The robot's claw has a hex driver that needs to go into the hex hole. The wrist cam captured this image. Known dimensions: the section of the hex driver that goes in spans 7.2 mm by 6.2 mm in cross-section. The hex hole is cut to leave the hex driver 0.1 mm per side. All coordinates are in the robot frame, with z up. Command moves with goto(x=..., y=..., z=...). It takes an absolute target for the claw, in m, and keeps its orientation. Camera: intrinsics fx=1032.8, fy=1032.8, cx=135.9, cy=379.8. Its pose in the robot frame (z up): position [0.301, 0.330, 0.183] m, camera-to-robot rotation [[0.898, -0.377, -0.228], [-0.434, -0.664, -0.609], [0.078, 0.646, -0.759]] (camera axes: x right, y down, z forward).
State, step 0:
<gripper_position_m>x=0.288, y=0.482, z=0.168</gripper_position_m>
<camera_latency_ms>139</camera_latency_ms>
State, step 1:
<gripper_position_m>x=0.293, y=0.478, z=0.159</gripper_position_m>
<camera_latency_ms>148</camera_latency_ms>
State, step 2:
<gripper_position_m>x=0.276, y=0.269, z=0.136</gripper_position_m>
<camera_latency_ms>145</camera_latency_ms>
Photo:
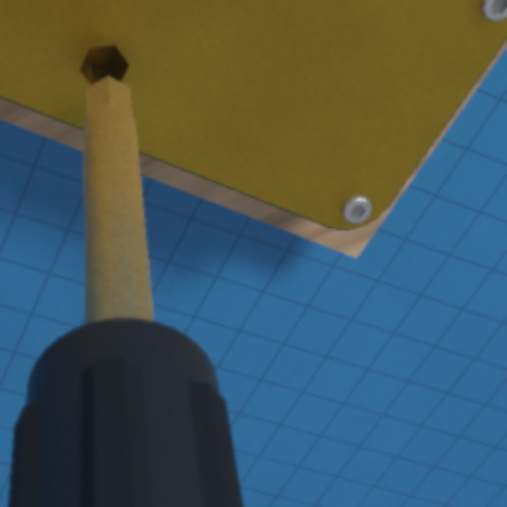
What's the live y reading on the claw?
0.269 m
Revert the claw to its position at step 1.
goto(x=0.293, y=0.478, z=0.159)
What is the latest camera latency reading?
145 ms
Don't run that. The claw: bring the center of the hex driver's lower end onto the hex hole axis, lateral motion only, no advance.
goto(x=0.277, y=0.271, z=0.136)
